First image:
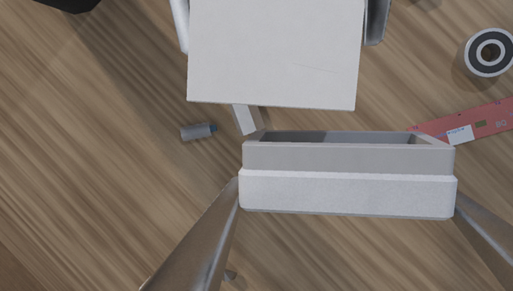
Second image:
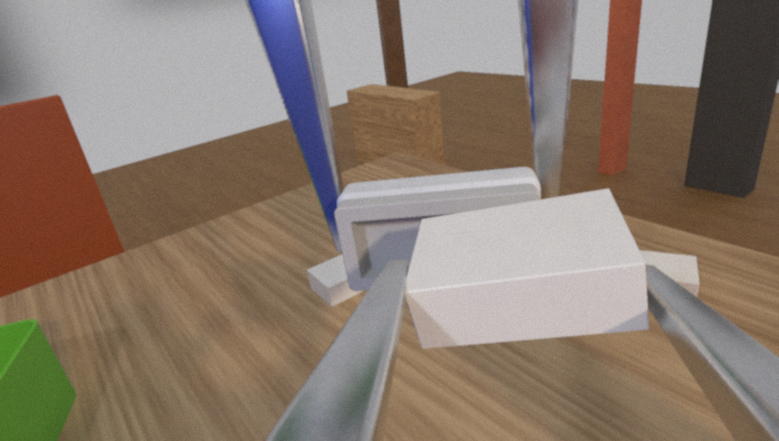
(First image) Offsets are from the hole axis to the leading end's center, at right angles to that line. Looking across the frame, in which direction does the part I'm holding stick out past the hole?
To the left.
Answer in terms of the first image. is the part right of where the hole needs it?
no
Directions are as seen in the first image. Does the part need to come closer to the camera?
No.
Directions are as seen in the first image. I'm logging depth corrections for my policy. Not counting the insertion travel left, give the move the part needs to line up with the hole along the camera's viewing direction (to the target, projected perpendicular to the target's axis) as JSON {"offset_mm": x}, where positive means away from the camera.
{"offset_mm": 8.9}
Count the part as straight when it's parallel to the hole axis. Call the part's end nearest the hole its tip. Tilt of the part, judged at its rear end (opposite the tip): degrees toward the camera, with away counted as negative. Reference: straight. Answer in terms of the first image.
-5°
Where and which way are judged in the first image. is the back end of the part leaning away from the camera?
yes
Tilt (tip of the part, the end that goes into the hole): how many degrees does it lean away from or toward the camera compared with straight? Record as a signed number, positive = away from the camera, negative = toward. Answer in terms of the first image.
-5°
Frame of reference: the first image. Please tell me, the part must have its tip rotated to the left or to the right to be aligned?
To the right.
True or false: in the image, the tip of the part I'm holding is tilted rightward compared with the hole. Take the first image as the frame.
False
